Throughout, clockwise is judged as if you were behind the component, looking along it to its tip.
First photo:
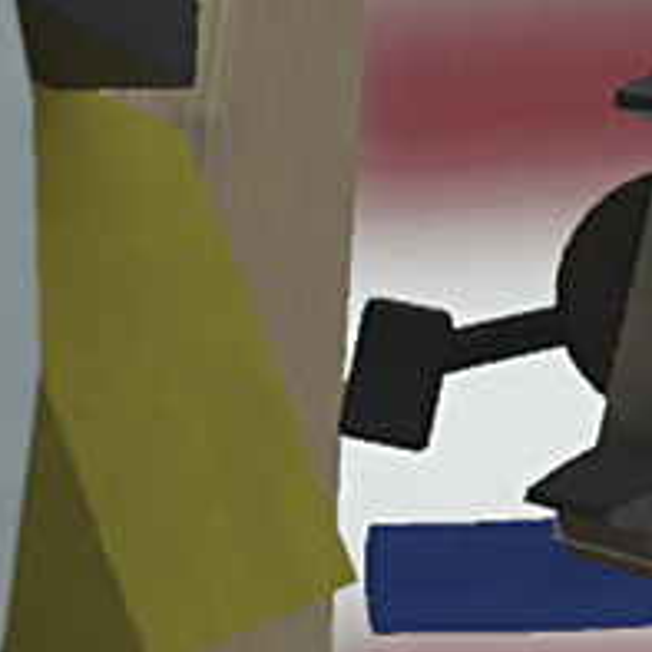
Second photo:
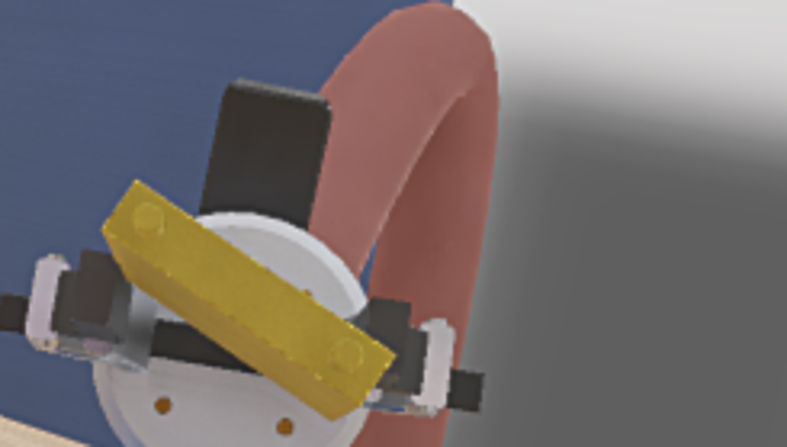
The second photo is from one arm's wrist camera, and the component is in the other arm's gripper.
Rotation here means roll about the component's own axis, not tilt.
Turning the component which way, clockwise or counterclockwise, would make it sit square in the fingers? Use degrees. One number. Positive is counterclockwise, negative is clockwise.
-25.3
